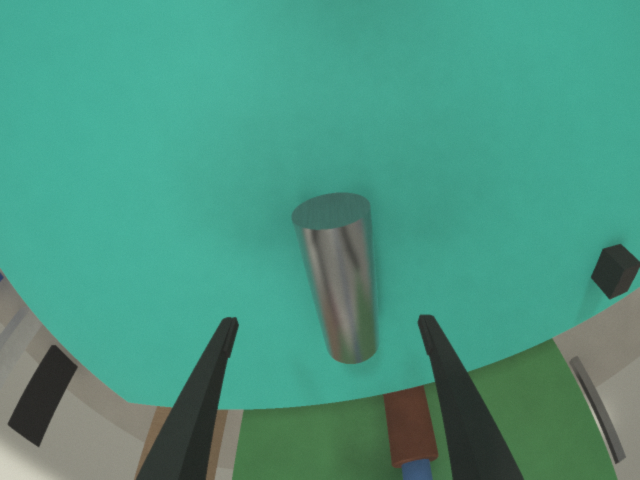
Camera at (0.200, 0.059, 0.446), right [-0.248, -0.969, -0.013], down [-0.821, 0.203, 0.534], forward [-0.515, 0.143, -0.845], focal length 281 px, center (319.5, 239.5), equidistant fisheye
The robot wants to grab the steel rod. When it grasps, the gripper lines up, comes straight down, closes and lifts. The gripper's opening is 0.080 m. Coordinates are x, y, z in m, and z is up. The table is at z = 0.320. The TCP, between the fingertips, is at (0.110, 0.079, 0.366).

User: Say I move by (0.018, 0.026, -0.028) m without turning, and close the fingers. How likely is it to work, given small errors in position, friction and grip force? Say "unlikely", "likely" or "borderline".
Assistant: unlikely
